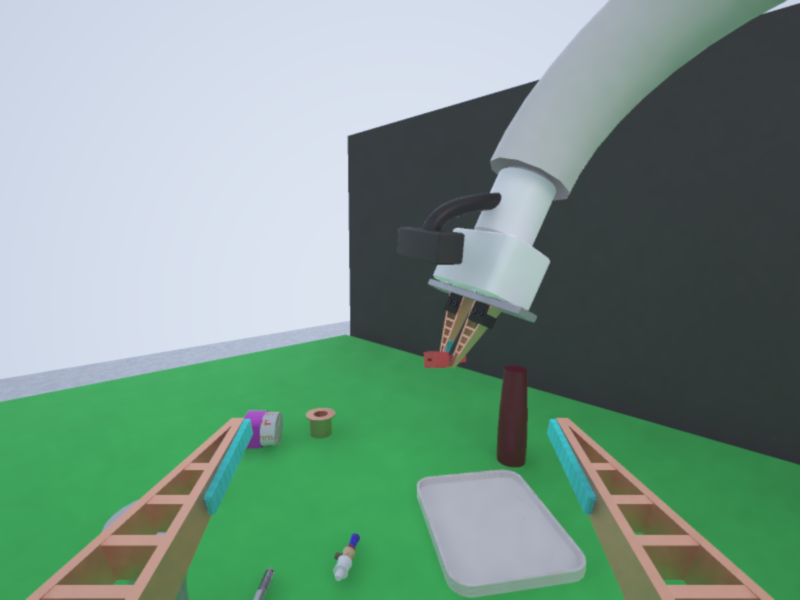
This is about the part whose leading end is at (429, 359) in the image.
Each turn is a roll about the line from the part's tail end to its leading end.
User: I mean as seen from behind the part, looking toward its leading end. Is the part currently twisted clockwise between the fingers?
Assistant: yes
